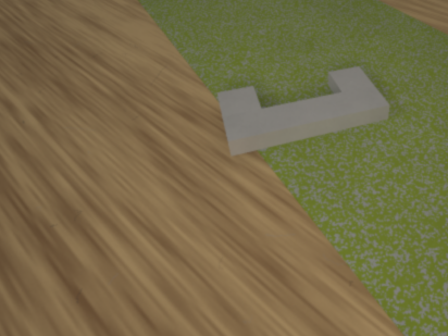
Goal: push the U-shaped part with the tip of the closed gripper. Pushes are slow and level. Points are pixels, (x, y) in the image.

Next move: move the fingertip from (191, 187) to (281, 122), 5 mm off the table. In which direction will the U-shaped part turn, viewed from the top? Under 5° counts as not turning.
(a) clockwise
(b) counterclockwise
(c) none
a
